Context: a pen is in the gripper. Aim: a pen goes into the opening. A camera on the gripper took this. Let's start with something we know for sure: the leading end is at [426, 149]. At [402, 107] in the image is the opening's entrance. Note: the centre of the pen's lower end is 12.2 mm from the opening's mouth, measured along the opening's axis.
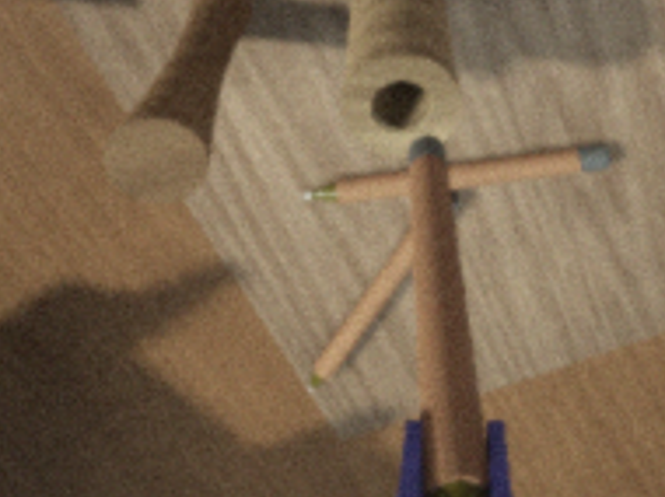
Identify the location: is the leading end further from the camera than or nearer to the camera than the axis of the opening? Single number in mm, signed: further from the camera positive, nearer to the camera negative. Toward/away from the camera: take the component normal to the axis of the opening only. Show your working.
Leading end at [426, 149], opening at [402, 107]
Gap along the axis ≈ 12.2 mm
Pushed straight in, it lands at [424, 120]
Its miss has a component of 14.4 px further from the camera
Scale that way ≈ 3.7 px/mm
Offset = 14.4 / 3.7 = 3.9 mm
Answer: 3.9
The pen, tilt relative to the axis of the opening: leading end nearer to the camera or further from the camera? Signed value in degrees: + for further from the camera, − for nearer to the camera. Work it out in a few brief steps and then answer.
Leading end at [426, 149]
50 mm back along its center line: [439, 293]
If it were straight, that would be at [440, 322]
The difference has a component of 28.0 px nearer to the camera
At about 4.65 px/mm, that's 28.0 / 4.65 = 6.0 mm
Its rear end leans asin(6.0 / 50) = 7° that way, so its leading end points further from the camera
Answer: 7
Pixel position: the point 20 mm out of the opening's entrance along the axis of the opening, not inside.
[404, 157]
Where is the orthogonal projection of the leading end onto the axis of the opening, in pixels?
[403, 136]
